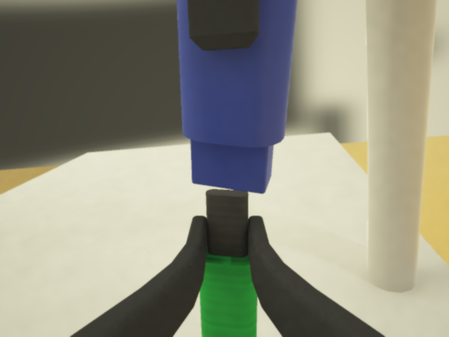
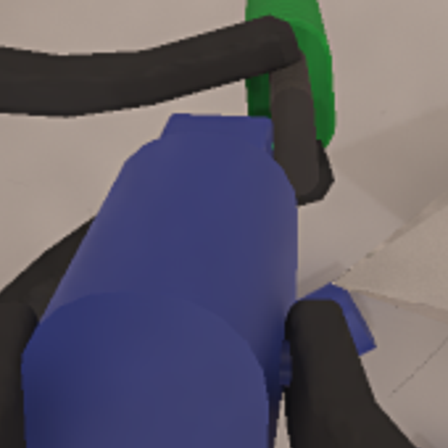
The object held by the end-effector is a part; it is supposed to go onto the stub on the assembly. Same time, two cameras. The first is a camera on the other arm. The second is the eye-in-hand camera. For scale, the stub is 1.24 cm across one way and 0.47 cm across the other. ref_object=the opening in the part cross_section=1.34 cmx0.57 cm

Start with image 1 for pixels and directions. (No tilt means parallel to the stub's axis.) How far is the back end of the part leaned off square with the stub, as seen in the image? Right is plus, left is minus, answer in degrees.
2°

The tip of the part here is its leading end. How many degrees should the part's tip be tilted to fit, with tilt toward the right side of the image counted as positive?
2°

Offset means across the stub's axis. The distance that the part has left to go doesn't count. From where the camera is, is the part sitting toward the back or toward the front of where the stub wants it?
front

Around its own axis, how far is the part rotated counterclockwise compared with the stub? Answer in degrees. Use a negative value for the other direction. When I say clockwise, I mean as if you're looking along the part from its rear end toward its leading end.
-6

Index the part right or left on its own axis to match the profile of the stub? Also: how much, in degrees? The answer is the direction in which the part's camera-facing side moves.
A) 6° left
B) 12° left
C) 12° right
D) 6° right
D

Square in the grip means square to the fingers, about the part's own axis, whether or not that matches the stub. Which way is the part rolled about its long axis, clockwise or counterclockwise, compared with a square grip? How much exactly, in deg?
1° counterclockwise

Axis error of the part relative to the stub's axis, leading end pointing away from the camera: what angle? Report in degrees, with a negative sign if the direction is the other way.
6

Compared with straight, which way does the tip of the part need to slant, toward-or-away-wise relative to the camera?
Toward the camera

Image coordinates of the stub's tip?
[226, 192]

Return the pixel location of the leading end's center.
[232, 179]

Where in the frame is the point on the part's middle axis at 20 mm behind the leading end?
[234, 101]

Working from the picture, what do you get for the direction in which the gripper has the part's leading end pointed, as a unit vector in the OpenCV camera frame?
[-0.02, 0.91, 0.42]

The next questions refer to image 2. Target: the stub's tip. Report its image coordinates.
[295, 142]

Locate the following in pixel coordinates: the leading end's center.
[220, 197]

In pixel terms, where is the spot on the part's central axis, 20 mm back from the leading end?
[192, 287]

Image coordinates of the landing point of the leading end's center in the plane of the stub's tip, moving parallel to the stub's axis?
[222, 174]

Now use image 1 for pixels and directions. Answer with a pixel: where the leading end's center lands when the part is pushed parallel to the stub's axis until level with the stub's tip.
[232, 205]
